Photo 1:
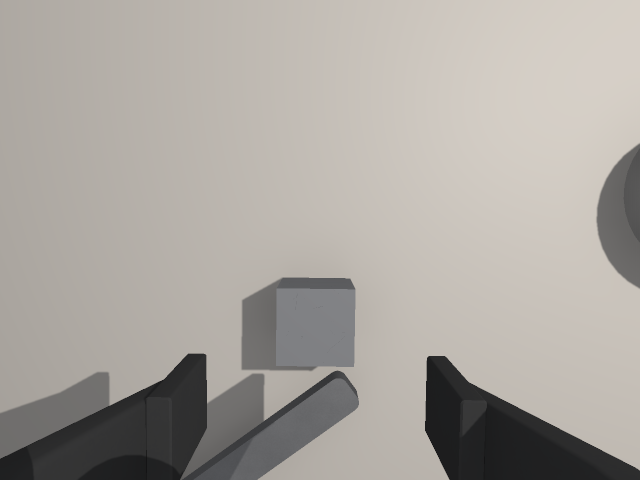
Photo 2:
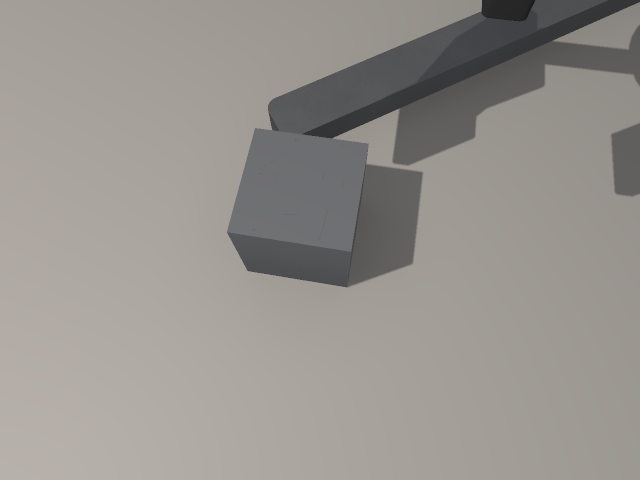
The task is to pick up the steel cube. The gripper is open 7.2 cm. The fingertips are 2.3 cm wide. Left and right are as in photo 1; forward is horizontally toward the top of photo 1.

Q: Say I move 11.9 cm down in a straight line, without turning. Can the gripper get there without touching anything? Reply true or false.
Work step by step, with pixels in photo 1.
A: Path of the gripper's tip: [316, 392] to [317, 313]
Height above the table: 12.7 cm to 0.7 cm
Nothing is in the way.
Answer: true
